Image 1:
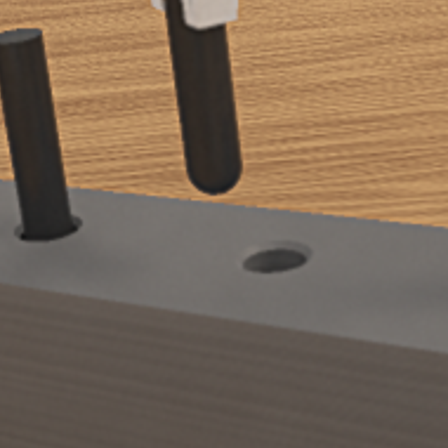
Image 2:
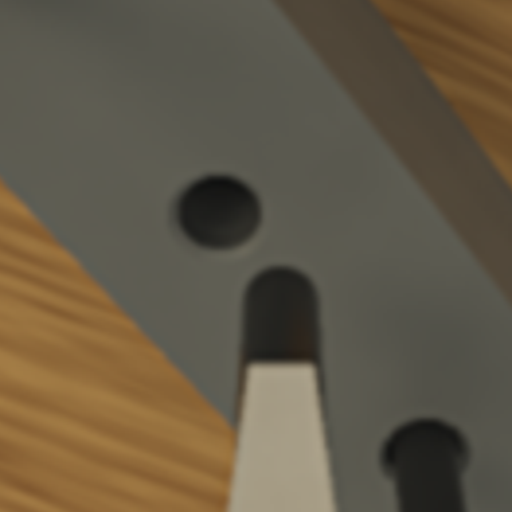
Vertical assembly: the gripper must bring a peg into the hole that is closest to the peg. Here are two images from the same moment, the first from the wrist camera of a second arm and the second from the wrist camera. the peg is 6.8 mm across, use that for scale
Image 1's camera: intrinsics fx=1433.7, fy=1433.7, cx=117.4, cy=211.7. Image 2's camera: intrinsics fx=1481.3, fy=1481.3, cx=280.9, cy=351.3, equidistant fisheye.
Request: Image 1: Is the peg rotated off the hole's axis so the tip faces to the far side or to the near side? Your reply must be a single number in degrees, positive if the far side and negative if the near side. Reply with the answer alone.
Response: -1
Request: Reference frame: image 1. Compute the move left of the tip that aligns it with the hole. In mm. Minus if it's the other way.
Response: -5.9
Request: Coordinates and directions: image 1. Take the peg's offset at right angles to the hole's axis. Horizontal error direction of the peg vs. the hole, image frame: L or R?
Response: L
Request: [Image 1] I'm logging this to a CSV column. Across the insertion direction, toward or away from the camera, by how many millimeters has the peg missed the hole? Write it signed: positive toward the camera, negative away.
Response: 0.7
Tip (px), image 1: (217, 192)
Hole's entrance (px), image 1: (273, 256)
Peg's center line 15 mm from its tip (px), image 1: (202, 73)
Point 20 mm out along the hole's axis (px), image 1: (257, 102)
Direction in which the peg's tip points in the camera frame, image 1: [0.14, 0.93, 0.35]
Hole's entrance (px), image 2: (219, 217)
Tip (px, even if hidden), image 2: (280, 284)
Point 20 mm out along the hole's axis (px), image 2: (210, 332)
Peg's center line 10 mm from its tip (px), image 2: (280, 348)
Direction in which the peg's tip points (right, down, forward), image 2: [0.00, -0.56, 0.83]
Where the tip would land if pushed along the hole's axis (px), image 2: (280, 233)
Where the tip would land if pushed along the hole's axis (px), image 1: (226, 263)
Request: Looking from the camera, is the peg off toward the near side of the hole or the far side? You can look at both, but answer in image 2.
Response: Far side
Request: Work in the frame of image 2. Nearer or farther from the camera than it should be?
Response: farther
